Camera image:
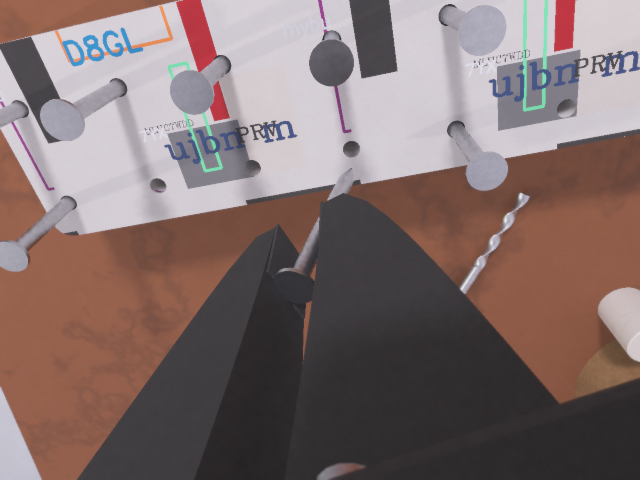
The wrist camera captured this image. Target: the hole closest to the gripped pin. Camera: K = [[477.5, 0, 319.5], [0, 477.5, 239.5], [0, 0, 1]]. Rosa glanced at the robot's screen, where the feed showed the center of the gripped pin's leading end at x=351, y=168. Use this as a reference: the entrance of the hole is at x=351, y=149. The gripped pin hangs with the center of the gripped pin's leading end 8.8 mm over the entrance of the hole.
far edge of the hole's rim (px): x=352, y=157
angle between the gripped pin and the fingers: 18°
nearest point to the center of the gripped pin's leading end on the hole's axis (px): x=352, y=159
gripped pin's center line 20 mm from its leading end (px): x=332, y=208

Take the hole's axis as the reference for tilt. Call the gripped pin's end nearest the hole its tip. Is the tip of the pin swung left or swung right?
It's swung right.
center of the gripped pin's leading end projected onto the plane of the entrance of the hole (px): x=350, y=157

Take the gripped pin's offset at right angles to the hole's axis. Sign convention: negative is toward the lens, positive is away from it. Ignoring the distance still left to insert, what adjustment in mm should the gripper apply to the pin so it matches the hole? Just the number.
-2.7

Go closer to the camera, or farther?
Closer.

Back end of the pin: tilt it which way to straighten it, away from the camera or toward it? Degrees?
Toward the camera, 7°

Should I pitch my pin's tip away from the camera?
Yes.
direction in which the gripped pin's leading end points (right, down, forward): [0.29, -0.61, 0.73]
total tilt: 18°
